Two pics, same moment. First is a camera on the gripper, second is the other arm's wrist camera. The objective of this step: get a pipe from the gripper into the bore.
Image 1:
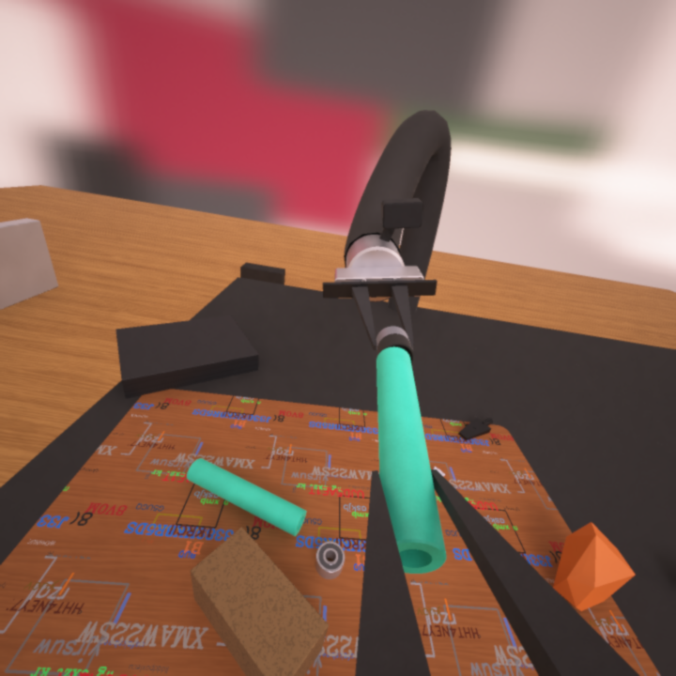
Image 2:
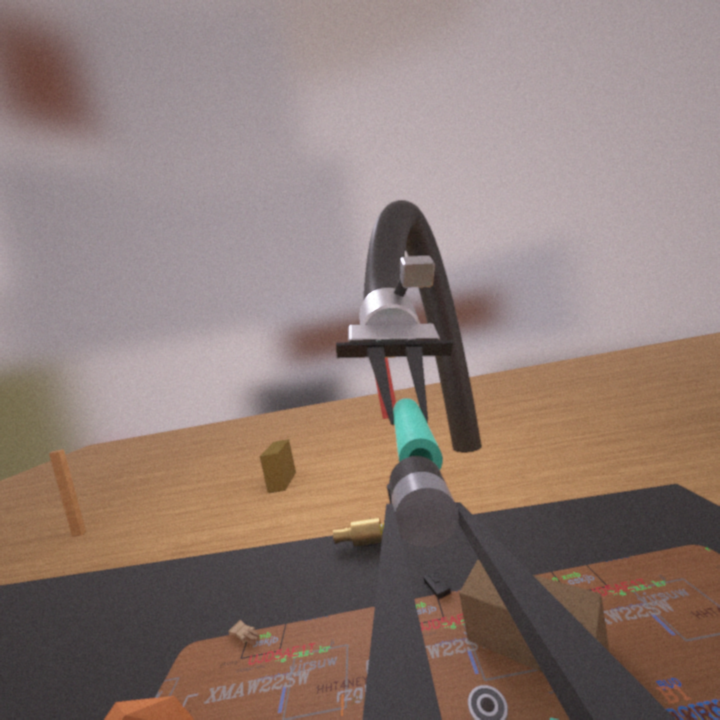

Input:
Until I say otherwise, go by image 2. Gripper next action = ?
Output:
Swing the pipe's rear end 5.8 degrees toward the viewer, pivoting on its leading end. Shift the pipe 6.1 mm to the left and 3.7 mm away from the viewer. Then push it straight in.
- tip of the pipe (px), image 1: (393,361)
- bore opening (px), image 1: (396,358)
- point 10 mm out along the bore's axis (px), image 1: (398,365)
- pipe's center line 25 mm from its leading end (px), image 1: (395,383)
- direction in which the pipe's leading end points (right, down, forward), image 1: [0.08, -0.51, 0.86]
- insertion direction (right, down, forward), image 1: [0.02, -0.43, 0.90]
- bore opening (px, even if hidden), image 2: (415,481)
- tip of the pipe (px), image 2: (420,459)
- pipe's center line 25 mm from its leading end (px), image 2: (416,445)
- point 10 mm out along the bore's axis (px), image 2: (412,472)
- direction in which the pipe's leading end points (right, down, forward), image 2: [-0.07, 0.06, -1.00]
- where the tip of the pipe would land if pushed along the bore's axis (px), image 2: (425,471)
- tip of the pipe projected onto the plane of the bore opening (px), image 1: (391,352)

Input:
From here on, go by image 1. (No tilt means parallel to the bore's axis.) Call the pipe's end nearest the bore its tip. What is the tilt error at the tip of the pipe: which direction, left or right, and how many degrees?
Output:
Right, 4.7°

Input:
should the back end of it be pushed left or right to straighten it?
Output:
right
